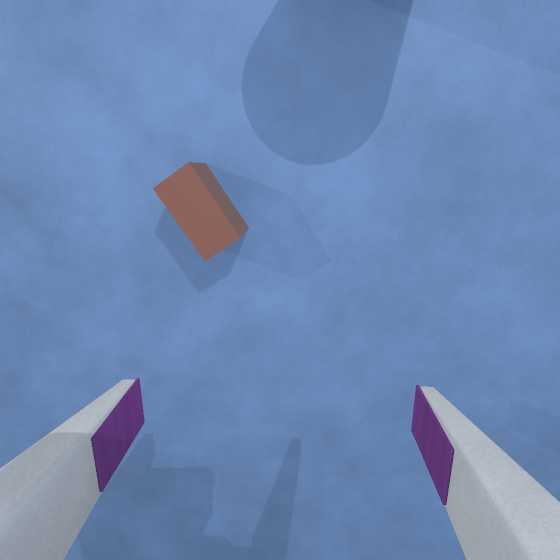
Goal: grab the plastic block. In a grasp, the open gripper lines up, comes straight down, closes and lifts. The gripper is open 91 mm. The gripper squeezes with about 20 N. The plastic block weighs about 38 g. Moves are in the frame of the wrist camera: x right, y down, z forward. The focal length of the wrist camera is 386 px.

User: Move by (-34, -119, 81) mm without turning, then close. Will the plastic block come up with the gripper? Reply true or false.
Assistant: false

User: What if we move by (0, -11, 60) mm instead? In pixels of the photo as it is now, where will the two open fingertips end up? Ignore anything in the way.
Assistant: (185, 340) and (370, 343)

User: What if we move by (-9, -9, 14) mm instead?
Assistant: (132, 363) and (376, 369)

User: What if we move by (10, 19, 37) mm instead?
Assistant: (196, 416) and (407, 422)

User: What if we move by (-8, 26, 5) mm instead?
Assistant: (125, 471) and (386, 480)
